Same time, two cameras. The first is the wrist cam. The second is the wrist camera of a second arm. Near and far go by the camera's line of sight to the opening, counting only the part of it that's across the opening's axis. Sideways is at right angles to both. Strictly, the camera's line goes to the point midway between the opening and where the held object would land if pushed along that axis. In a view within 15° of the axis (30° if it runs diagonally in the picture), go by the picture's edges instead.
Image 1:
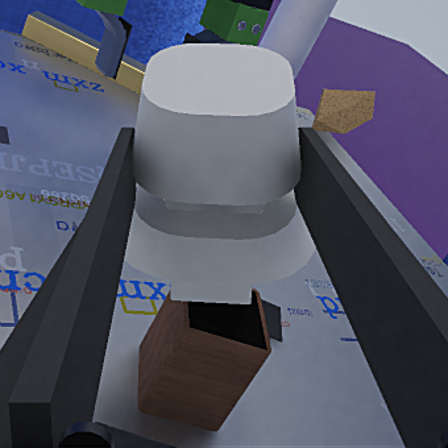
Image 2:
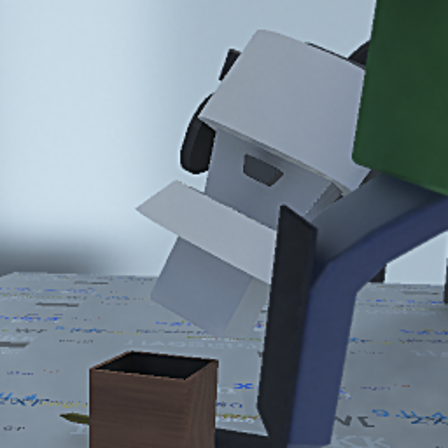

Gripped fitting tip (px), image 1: (211, 274)
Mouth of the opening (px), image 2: (156, 364)
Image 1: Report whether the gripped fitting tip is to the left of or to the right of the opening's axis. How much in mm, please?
9 mm left
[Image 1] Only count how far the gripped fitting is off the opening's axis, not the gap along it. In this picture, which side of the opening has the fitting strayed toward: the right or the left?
It has strayed toward the left.
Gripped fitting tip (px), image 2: (199, 318)
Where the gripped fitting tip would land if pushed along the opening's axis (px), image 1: (193, 305)
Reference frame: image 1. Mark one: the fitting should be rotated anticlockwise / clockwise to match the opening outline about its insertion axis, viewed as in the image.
anticlockwise
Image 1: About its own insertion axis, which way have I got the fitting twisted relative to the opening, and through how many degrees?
Clockwise, through 5 degrees.
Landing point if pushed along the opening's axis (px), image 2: (196, 366)
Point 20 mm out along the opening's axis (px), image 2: (158, 293)
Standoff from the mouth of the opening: 13 mm
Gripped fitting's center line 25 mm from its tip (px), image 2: (242, 234)
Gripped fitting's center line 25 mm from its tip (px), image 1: (214, 210)
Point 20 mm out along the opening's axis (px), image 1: (252, 261)
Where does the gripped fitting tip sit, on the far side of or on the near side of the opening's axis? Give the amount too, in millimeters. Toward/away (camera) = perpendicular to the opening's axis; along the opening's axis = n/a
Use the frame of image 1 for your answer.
8 mm to the near side
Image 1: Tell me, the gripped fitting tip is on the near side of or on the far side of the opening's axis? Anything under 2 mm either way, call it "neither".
Near side
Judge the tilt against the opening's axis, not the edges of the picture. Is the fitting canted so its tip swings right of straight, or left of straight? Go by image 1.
Right
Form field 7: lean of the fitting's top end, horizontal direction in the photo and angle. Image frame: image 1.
Left, 19°
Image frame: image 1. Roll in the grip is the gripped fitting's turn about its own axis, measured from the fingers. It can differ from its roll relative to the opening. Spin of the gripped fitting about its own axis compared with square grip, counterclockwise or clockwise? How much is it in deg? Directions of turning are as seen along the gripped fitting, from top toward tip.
4° clockwise
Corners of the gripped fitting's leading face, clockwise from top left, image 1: (178, 247), (247, 251), (248, 304), (172, 300)
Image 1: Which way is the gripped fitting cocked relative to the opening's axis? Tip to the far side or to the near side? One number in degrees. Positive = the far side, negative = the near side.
16
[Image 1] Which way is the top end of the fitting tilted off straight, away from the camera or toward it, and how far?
Toward the camera, 16 degrees
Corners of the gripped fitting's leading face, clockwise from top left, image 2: (150, 299), (182, 301), (244, 337), (218, 339)
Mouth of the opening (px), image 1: (224, 308)
